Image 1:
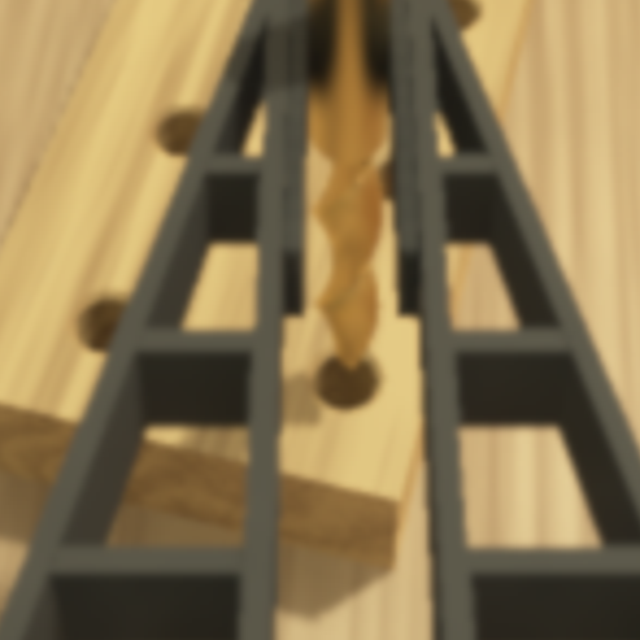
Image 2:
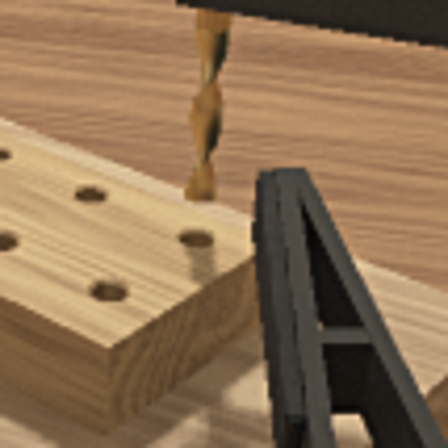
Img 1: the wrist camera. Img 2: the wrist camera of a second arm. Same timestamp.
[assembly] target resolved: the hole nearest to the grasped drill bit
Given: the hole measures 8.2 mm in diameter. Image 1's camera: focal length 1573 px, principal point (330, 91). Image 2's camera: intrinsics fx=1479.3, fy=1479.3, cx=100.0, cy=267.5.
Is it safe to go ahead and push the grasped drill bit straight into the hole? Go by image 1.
Yes. It's lined up and straight, so slide it straight in.
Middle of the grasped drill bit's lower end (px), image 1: (346, 339)
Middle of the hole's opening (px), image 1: (345, 378)
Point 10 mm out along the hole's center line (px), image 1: (345, 339)
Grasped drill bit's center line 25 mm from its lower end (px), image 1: (347, 225)
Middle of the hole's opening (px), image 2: (197, 237)
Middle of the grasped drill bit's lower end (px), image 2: (200, 199)
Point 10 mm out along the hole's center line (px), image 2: (200, 198)
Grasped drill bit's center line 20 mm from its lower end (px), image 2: (206, 118)
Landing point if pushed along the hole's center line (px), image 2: (197, 237)
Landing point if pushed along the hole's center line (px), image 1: (346, 377)

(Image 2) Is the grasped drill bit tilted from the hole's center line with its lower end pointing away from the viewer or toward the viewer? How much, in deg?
0°
